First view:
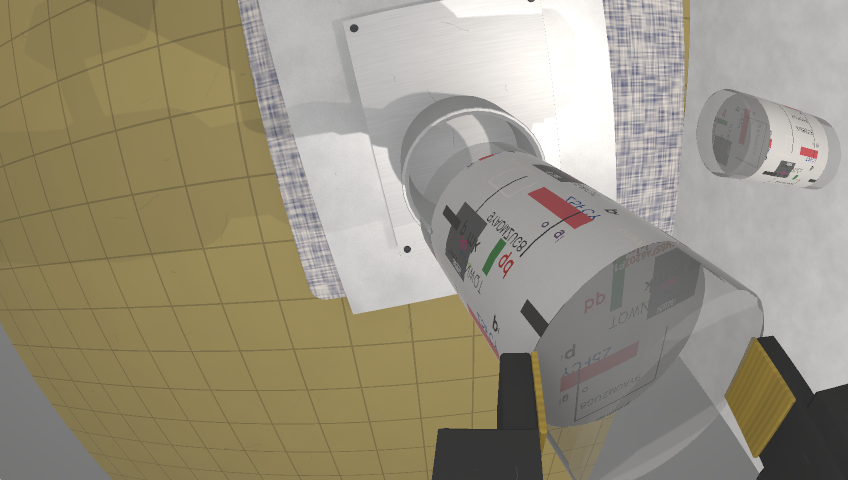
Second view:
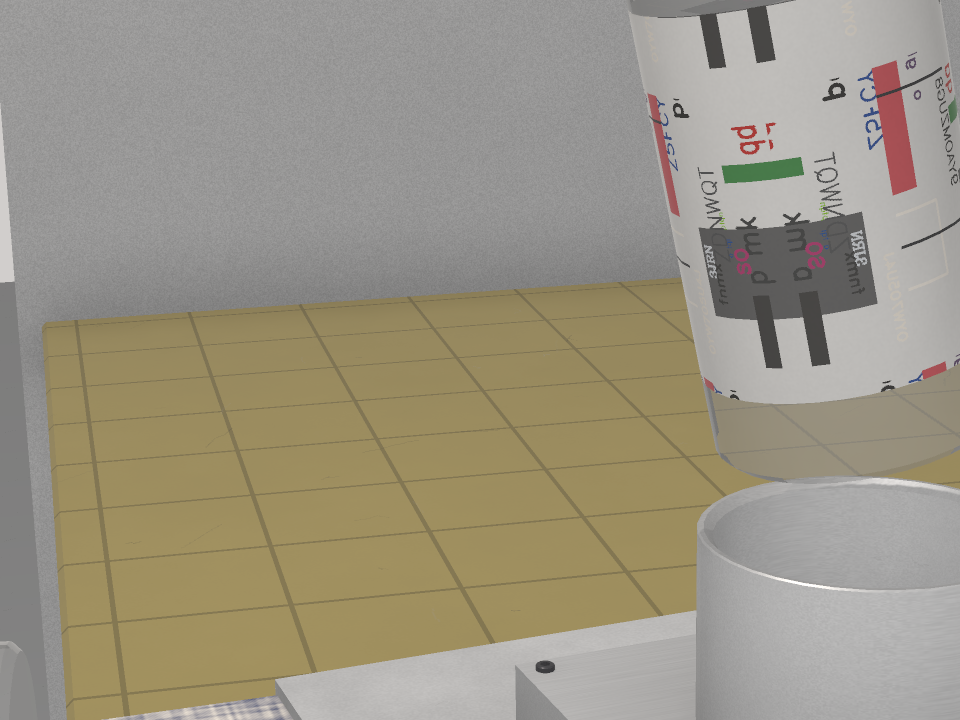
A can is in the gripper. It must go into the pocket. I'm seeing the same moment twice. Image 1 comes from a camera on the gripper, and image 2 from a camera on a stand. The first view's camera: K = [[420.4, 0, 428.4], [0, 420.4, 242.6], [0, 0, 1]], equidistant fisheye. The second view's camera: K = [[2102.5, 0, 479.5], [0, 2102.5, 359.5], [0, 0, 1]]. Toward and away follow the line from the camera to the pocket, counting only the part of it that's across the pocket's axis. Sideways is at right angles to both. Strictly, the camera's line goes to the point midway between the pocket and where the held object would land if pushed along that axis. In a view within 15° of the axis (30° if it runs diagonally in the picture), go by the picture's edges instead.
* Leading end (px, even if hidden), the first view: [485, 207]
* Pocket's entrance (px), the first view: [476, 181]
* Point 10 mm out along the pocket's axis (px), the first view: [480, 188]
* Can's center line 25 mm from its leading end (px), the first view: [509, 230]
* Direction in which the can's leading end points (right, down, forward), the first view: [-0.27, -0.44, 0.86]
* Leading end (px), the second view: [858, 429]
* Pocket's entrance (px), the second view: [865, 528]
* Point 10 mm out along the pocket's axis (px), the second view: [867, 484]
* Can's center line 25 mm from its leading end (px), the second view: [838, 320]
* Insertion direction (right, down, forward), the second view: [0.02, 0.96, 0.26]
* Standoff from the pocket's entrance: 21 mm
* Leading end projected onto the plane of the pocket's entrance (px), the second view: [855, 520]
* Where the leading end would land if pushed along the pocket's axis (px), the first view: [477, 191]
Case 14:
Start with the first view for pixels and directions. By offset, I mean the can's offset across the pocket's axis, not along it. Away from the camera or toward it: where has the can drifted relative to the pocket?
Away from it
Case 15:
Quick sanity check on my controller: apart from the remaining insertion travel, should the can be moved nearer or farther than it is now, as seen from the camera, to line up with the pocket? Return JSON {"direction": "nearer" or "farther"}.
{"direction": "nearer"}
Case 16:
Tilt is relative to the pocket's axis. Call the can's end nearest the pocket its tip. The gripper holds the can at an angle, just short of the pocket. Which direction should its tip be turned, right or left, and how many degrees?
Right, 10 degrees
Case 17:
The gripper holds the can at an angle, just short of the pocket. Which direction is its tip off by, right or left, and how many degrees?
Left, 10 degrees
